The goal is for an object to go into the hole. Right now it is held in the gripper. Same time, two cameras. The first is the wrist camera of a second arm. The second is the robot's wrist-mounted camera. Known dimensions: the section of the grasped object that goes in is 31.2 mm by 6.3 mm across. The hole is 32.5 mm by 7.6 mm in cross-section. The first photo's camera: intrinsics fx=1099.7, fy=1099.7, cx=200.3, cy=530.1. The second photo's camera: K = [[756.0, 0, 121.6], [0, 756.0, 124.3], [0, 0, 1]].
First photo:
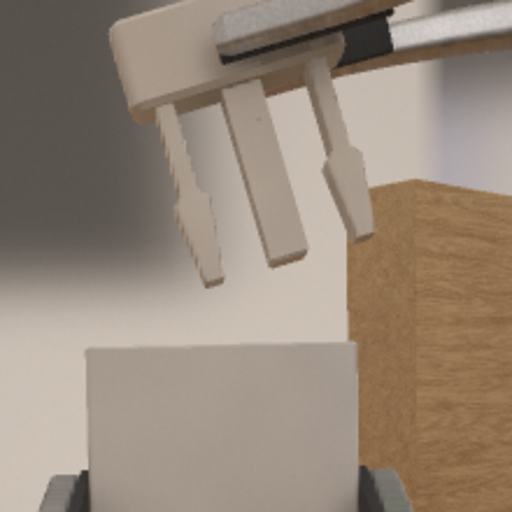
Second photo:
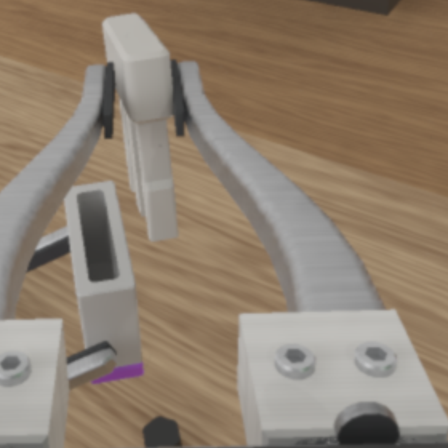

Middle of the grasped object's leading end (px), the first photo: (289, 260)
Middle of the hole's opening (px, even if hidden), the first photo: (221, 350)
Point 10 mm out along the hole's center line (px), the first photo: (219, 282)
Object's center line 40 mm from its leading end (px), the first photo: (218, 17)
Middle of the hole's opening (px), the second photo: (96, 233)
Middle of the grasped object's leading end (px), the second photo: (152, 209)
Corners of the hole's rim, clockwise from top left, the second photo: (75, 193), (103, 189), (120, 278), (89, 283)
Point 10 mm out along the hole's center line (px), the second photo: (93, 204)
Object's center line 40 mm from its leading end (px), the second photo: (133, 43)
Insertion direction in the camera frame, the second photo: [0.07, 0.80, 0.60]
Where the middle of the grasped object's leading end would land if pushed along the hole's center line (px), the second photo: (155, 256)
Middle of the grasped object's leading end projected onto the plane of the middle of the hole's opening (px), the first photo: (290, 358)
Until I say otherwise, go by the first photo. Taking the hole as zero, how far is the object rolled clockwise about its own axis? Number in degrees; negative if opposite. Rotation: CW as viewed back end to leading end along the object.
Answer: -2
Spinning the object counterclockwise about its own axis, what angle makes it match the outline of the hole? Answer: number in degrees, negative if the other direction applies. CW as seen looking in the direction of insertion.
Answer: -2
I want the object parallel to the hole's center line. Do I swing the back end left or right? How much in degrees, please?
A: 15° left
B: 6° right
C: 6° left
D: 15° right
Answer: D
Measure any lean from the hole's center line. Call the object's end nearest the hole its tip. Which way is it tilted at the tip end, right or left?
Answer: right
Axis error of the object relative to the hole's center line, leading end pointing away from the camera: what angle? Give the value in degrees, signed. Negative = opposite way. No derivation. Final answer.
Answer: 1
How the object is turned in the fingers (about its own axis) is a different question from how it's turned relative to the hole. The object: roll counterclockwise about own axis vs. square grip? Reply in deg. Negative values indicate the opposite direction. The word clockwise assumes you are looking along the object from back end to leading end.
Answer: 9
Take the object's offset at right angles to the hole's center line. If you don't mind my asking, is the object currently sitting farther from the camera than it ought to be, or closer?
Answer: farther
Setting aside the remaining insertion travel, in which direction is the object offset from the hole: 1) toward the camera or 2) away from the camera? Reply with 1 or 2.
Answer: 2
